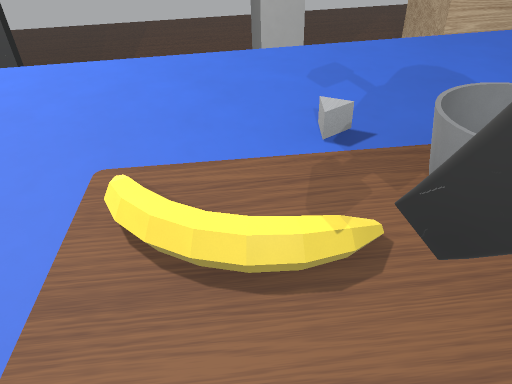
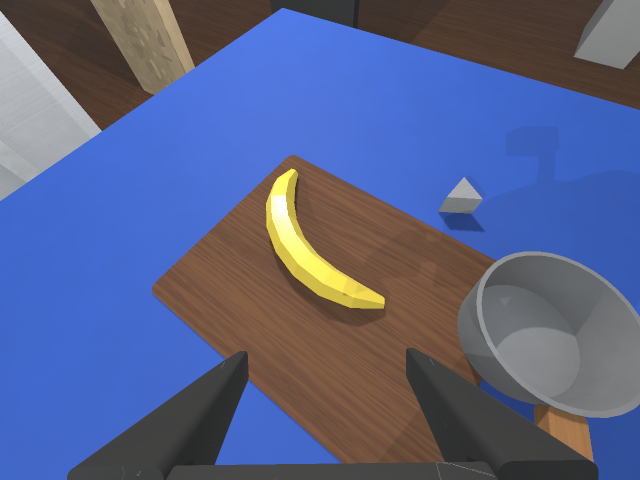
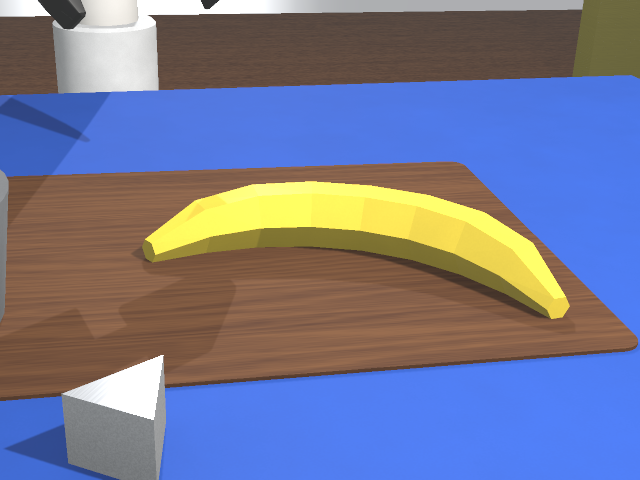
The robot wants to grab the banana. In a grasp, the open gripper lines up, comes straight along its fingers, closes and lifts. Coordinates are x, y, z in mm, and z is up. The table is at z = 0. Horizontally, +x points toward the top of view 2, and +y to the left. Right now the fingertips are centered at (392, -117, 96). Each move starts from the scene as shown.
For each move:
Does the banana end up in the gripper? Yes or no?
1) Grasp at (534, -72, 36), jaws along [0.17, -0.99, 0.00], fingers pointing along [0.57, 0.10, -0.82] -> No
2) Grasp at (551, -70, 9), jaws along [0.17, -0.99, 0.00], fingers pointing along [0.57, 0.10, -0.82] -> Yes
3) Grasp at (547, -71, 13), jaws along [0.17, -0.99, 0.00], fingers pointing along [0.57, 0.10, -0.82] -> Yes
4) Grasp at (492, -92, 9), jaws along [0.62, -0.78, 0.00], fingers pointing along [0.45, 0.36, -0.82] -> Yes
